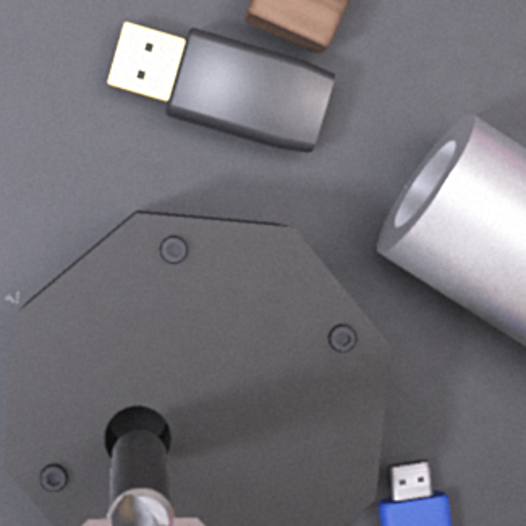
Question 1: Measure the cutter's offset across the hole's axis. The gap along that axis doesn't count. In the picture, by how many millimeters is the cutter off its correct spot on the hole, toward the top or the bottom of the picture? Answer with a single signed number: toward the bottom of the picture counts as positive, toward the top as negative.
+1.0 mm
